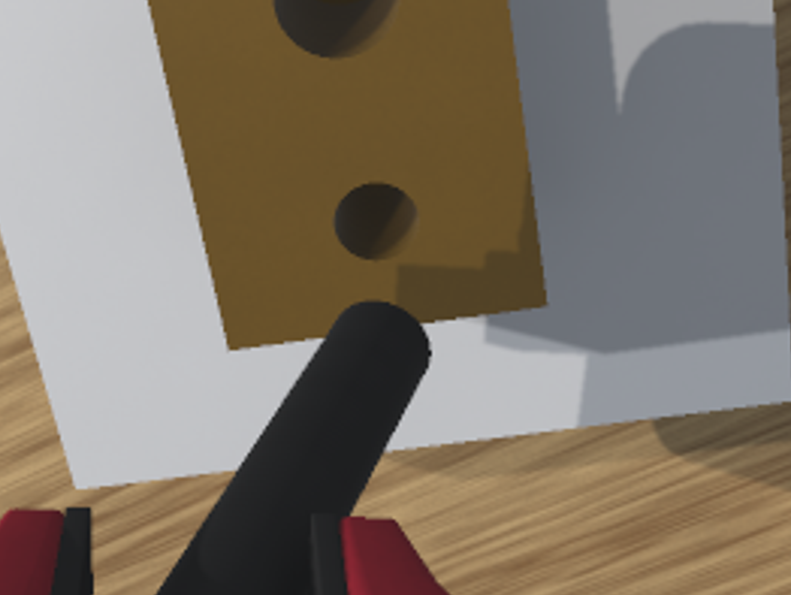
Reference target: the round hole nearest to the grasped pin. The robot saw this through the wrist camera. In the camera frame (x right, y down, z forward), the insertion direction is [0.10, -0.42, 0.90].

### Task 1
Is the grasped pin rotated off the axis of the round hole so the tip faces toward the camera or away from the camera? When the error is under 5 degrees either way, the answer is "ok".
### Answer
ok
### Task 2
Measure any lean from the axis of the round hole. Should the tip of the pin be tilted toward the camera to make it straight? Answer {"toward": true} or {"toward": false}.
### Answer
{"toward": false}
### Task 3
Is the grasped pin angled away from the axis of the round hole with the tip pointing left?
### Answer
No
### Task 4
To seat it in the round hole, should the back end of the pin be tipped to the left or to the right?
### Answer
right
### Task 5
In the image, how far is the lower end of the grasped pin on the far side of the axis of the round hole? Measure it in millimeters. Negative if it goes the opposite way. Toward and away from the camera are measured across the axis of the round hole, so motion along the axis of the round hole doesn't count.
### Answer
-3.5
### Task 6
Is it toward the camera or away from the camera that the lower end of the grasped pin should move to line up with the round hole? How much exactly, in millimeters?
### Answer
3.5 mm away
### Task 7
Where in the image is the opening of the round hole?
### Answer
(376, 222)
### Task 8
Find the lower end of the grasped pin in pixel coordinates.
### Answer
(381, 345)
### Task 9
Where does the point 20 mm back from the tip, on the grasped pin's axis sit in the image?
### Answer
(296, 488)
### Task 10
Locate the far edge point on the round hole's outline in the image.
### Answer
(377, 260)
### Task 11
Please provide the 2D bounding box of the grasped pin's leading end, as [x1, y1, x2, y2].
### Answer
[332, 300, 431, 388]
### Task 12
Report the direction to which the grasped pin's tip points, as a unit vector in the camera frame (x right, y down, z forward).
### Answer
[0.40, -0.45, 0.80]
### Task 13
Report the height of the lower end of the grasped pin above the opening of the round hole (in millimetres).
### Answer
33.6
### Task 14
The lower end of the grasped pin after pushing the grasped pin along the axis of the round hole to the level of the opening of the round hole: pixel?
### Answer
(377, 190)
